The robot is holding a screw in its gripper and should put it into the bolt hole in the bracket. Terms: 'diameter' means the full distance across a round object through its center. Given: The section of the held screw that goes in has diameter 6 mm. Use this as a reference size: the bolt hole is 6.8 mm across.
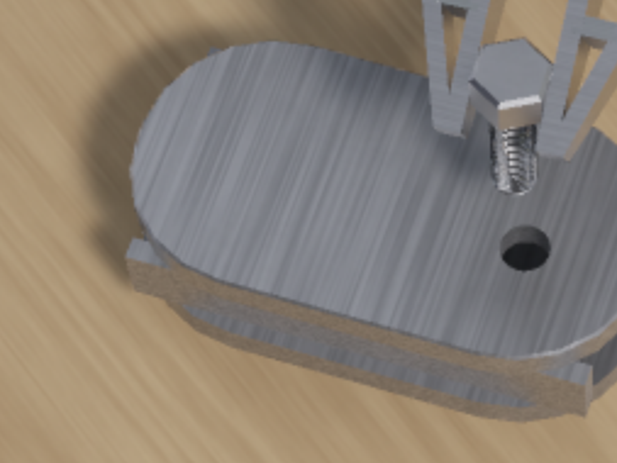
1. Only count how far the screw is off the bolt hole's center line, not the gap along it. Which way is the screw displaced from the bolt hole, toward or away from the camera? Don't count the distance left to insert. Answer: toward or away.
away

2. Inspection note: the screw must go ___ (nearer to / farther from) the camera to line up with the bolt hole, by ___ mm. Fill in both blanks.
Nearer to, 3.9 mm

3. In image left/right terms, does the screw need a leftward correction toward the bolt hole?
No

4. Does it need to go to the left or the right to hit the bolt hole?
right

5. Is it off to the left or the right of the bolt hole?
left
